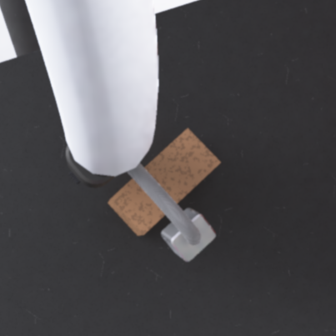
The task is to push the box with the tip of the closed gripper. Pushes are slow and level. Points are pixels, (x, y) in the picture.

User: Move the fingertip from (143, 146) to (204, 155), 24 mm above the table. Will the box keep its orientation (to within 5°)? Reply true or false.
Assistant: false
